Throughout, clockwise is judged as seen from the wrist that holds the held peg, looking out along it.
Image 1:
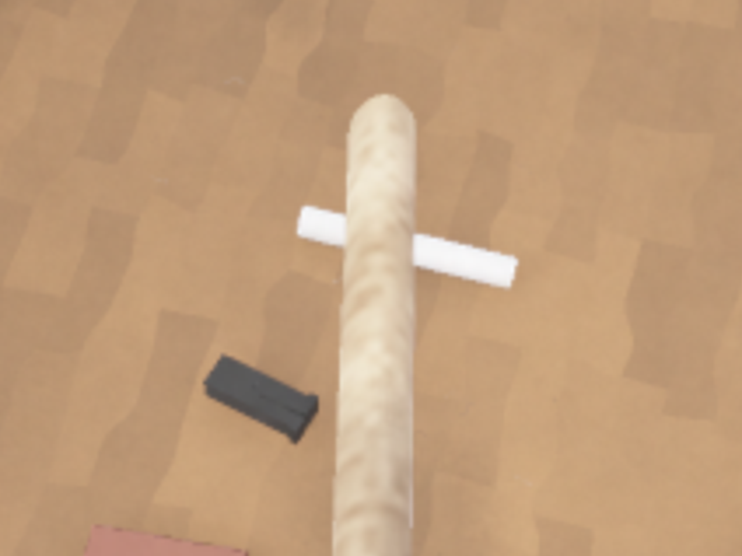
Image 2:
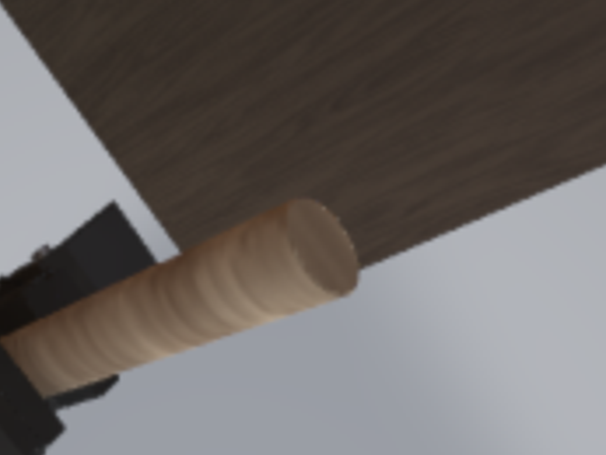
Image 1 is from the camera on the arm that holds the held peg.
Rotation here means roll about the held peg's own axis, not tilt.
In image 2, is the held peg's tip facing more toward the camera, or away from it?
toward
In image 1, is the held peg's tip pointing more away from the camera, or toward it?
away
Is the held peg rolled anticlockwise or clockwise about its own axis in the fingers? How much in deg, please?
4° clockwise
